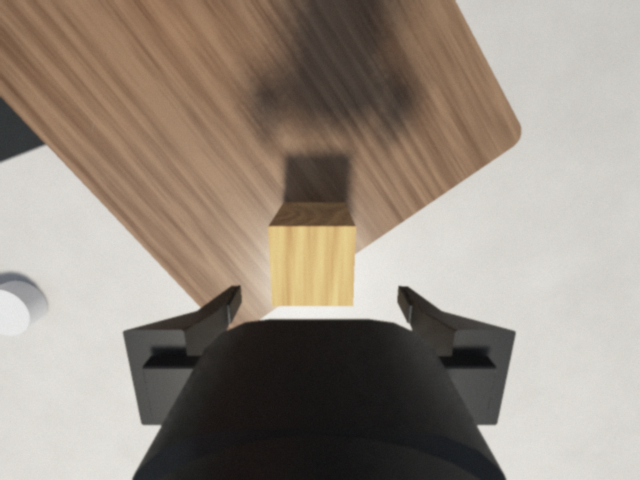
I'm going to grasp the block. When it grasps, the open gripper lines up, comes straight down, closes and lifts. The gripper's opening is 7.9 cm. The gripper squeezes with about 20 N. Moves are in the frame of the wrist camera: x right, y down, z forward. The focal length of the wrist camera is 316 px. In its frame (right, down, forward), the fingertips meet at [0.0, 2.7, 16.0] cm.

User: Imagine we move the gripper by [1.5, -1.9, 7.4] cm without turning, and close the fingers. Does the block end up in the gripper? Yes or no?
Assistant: No
